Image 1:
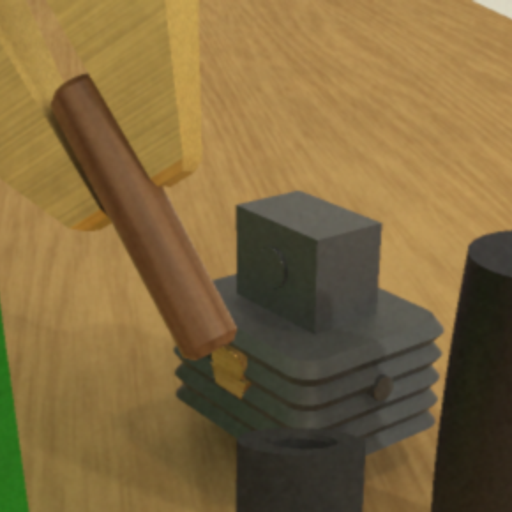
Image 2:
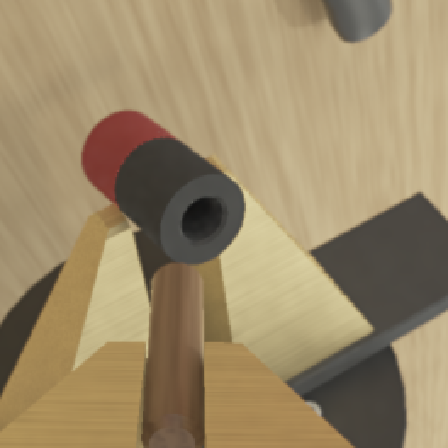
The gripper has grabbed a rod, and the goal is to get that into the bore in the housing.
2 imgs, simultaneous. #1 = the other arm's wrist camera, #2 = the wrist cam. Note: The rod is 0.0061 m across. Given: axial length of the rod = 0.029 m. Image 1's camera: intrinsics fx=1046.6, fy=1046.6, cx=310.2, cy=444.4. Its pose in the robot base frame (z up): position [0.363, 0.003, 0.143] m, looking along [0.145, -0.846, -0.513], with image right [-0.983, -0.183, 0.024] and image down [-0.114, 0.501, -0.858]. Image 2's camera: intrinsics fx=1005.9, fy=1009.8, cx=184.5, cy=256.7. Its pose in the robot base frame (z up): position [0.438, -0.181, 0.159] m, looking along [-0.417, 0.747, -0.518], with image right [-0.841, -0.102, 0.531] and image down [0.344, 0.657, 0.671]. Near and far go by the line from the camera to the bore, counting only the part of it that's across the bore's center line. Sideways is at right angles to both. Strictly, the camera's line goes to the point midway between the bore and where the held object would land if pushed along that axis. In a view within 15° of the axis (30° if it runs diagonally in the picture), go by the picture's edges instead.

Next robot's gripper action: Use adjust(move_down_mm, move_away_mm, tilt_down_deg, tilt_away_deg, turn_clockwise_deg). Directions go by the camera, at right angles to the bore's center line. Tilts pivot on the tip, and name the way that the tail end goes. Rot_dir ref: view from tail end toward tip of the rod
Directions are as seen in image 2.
adjust(-7.8, 4.5, -23, 21, 0)

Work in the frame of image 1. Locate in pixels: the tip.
(213, 350)

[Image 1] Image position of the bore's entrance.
(301, 440)

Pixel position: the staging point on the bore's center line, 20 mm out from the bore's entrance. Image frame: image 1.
(307, 238)

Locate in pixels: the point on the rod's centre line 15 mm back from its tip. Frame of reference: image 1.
(142, 214)

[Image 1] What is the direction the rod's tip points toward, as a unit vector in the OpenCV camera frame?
[0.46, 0.88, 0.07]

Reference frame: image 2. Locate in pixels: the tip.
(177, 280)

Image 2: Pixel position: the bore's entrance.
(203, 220)

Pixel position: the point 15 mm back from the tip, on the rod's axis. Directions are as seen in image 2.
(175, 356)

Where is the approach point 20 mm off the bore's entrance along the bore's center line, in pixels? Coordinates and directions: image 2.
(292, 294)

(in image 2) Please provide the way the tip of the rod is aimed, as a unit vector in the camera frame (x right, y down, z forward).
[0.01, -0.52, 0.85]

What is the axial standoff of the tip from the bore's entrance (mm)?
8.8 mm

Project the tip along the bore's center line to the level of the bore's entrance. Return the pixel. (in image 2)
(143, 248)

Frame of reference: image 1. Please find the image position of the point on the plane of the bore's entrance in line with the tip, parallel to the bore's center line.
(212, 436)

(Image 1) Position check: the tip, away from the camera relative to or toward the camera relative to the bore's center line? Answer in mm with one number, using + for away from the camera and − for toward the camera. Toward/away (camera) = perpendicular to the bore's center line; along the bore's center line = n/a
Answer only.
+1.0

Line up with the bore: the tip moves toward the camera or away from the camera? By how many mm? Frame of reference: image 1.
Toward, 1.0 mm
